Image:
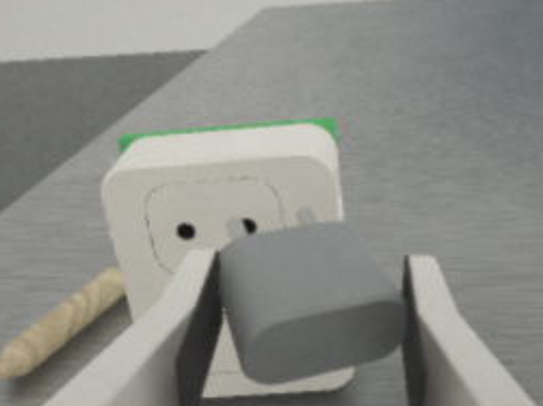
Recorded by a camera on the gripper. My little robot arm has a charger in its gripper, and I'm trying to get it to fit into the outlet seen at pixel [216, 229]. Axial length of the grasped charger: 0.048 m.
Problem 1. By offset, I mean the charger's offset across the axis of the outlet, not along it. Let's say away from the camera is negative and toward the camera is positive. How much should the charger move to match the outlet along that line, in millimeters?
-20.8 mm

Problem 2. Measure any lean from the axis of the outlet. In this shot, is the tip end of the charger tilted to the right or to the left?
It's tilted to the left.

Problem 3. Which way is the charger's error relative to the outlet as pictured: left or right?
Right

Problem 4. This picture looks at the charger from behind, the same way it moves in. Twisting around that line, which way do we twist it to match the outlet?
Counterclockwise.
